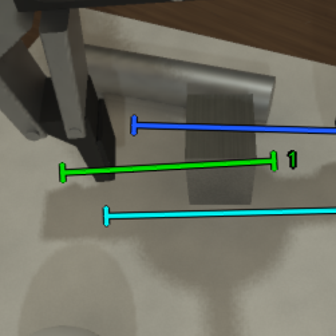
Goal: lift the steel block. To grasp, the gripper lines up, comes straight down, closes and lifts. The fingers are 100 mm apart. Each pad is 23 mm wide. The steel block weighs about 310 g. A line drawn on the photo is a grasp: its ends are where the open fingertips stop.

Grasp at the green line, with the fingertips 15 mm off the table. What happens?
It's held firmly, and lifts cleanly.
